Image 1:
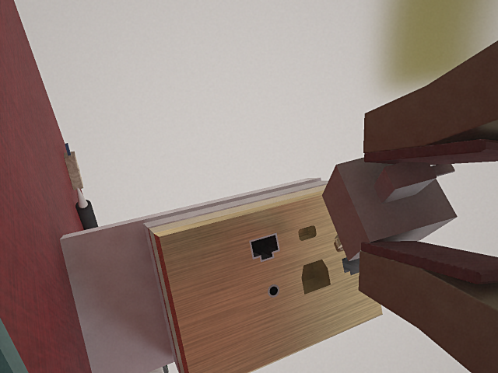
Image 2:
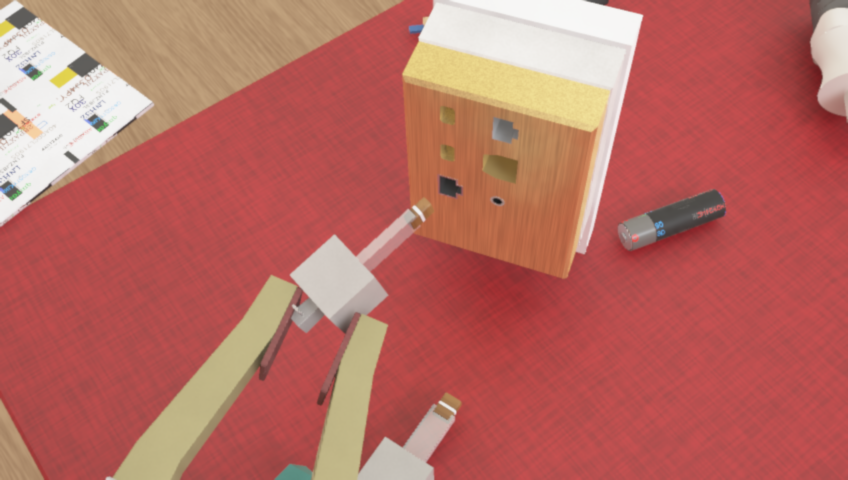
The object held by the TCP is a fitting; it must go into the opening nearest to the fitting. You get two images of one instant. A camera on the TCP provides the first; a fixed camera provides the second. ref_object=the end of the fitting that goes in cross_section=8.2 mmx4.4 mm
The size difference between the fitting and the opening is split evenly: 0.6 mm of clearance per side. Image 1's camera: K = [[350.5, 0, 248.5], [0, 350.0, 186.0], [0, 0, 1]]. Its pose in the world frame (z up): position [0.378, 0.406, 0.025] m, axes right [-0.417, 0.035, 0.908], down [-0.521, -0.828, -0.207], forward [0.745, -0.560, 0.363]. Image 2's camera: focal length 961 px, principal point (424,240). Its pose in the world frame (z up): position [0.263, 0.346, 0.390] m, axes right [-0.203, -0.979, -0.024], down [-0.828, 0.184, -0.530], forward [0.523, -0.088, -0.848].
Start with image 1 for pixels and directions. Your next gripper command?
Tilt the fitting's back end 18° toward the bottom of the picture and 28° further from the camera, pivoting on its leading end. Shift the fitting 1 mm toward the top of the picture and 2 mm nearer to the camera. Then guide it straight in.

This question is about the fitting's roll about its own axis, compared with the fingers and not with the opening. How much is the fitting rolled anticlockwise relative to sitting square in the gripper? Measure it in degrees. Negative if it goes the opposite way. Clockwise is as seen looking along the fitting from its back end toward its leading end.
18

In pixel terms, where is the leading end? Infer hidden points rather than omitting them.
(344,244)

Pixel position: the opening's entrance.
(307,233)

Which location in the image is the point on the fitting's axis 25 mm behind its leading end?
(362,224)

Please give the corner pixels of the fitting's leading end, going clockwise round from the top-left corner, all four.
(333,242), (351,237), (355,247), (337,252)

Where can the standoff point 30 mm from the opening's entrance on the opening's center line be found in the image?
(349,243)

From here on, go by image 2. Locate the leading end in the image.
(429,204)

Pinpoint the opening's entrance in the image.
(447,152)

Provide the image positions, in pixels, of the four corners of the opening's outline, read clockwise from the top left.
(440,143), (454,147), (454,162), (440,158)

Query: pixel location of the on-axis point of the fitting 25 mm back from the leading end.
(377,251)

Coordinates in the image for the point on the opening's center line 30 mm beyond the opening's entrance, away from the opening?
(419,216)

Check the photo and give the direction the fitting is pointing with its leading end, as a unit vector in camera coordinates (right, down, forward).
[0.73, -0.67, 0.10]

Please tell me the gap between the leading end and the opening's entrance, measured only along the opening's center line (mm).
25

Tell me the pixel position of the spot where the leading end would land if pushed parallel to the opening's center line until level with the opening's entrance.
(452,152)

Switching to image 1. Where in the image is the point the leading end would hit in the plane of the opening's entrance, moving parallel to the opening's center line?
(310,236)
